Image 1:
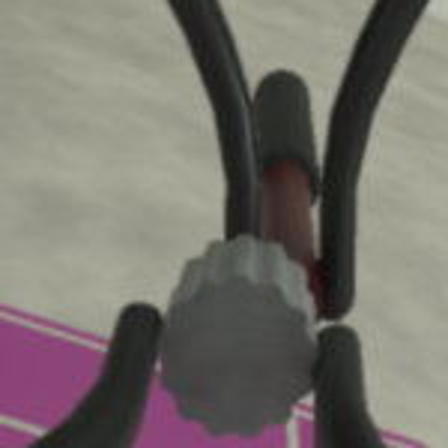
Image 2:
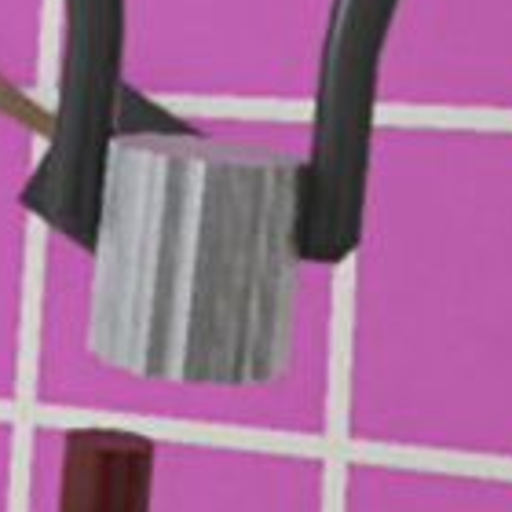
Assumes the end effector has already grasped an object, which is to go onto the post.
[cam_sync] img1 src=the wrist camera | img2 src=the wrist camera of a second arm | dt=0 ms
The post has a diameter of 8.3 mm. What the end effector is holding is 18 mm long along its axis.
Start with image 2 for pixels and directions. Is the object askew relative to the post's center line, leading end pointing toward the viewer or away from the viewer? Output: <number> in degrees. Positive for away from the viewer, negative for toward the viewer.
+4
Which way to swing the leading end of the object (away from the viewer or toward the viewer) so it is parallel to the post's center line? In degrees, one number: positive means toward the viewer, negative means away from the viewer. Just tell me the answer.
+4
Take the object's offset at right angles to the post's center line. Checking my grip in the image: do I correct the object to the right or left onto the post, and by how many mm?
Left, 6.1 mm
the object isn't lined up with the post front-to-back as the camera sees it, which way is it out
forward, toward the camera
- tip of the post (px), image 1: [289, 310]
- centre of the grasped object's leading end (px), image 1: [242, 307]
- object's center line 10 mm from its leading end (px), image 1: [239, 333]
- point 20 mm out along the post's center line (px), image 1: [292, 376]
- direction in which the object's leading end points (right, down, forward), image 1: [0.01, 0.03, 1.00]
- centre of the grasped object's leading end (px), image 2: [186, 355]
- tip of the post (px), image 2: [110, 438]
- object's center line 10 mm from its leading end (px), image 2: [199, 242]
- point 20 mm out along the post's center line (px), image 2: [130, 215]
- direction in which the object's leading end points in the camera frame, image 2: [-0.11, 0.99, 0.05]
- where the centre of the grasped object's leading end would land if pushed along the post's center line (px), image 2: [177, 454]
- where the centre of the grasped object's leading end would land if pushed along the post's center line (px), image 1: [244, 281]
